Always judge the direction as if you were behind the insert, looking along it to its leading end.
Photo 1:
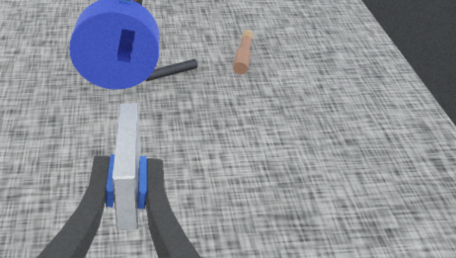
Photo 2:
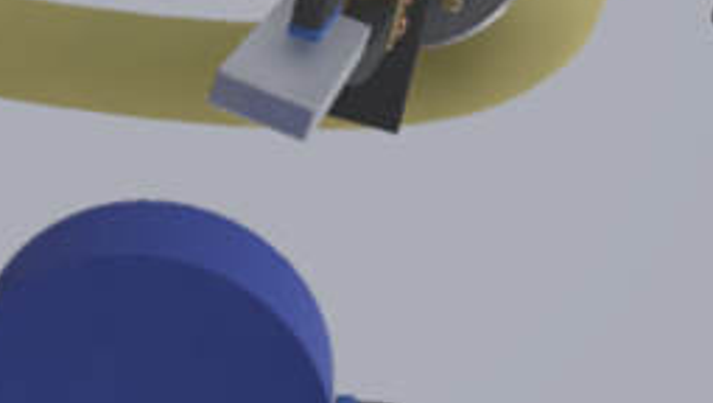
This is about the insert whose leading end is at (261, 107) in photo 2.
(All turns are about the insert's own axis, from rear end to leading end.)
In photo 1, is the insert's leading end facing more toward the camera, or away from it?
away
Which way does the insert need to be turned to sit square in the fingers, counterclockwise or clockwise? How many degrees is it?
clockwise, 7°
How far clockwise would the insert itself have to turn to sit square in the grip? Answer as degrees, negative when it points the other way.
7
